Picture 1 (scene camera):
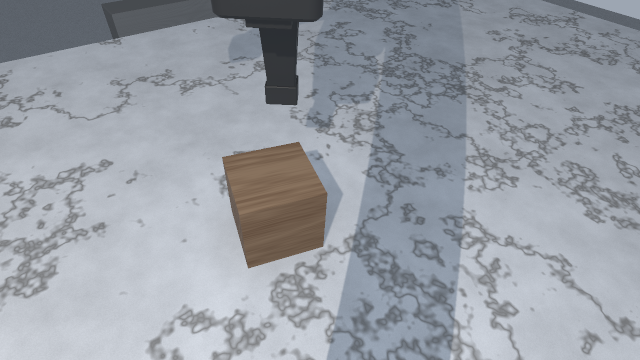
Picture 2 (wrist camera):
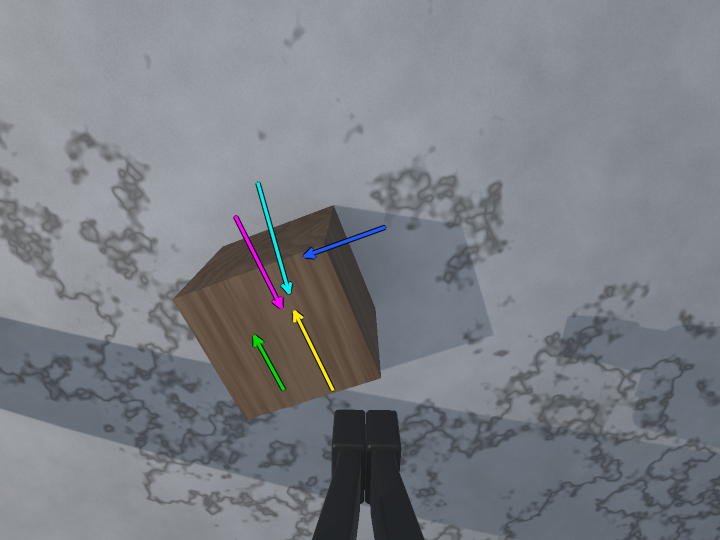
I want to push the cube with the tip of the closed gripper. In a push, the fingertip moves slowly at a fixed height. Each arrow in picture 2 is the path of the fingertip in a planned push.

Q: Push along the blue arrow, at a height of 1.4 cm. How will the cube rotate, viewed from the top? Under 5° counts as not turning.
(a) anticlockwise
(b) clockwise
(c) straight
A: a
